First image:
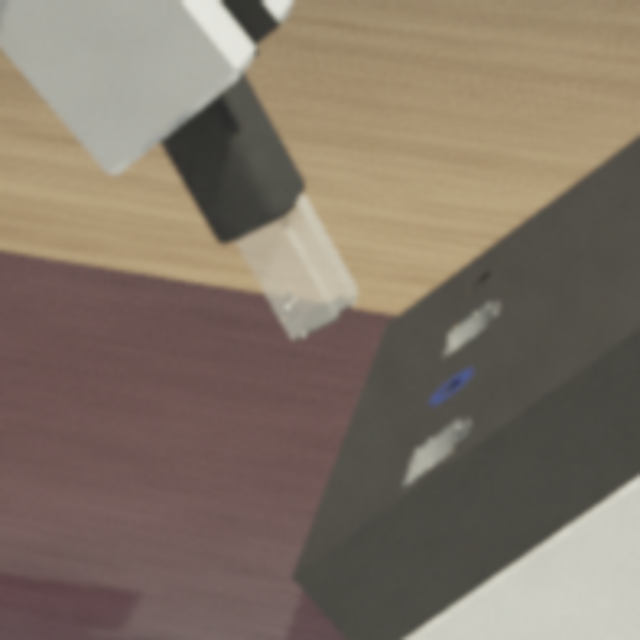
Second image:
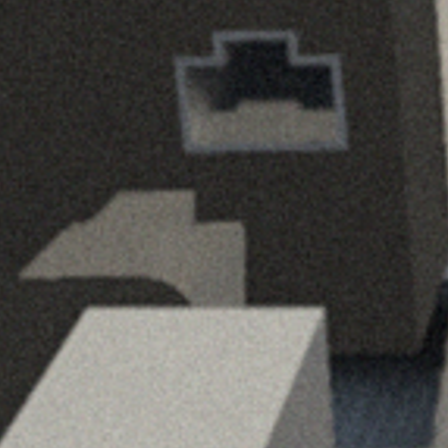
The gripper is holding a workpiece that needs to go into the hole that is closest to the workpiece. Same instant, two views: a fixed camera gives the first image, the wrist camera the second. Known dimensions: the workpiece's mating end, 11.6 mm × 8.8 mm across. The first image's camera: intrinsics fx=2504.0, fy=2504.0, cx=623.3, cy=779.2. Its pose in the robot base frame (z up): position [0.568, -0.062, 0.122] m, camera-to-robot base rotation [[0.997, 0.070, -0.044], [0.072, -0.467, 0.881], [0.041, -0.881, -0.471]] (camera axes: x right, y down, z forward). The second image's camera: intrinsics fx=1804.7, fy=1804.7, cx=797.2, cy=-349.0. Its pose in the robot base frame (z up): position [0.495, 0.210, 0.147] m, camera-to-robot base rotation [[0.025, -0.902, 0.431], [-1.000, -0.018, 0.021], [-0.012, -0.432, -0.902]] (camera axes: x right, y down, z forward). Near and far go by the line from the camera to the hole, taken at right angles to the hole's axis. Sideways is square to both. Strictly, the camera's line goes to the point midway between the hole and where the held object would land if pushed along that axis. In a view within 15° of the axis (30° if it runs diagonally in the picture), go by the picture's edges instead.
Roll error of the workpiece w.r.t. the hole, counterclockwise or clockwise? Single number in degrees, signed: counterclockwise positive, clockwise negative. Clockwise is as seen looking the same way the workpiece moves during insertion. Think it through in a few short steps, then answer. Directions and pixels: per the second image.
Across its tip, its midline runs from (74, 270) to (245, 269)
Matched to the hole, that would run from (74, 271) to (245, 267)
So it's rolled about 1° clockwise
Final answer: -1
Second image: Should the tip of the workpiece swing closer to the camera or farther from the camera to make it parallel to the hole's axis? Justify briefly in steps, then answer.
Tip at (160, 269)
10 mm back along its center line: (106, 332)
If it were straight, that would be at (105, 360)
The difference has a component of 23.4 px closer to the camera
At about 13.88 px/mm, that's 23.4 / 13.88 = 1.7 mm
Its rear end leans asin(1.7 / 10) = 10° that way, so its tip points farther from the camera
Final answer: closer
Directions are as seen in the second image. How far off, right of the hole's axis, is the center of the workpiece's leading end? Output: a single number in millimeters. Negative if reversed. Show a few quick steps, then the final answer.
Tip at (160, 269), hole at (261, 103)
Gap along the axis ≈ 23.6 mm
Pushed straight in, it lands at (260, 103)
Its miss has a component of 1.3 px left
Scale that way ≈ 12.45 px/mm
Offset = 1.3 / 12.45 = 0.1 mm
Final answer: -0.1
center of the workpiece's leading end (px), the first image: (320, 316)
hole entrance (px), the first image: (432, 452)
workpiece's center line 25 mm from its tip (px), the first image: (224, 146)
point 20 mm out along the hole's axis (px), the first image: (338, 337)
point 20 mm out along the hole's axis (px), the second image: (179, 240)
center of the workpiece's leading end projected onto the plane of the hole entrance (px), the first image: (432, 451)
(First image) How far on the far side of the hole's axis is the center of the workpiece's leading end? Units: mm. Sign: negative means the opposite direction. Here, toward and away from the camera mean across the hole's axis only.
+0.1
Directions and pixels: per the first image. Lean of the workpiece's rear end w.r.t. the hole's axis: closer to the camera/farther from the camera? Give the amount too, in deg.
closer, 4 degrees
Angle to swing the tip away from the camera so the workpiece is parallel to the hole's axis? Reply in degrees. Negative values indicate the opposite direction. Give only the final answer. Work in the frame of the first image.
-4
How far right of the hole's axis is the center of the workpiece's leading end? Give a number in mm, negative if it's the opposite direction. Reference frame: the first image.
0.0
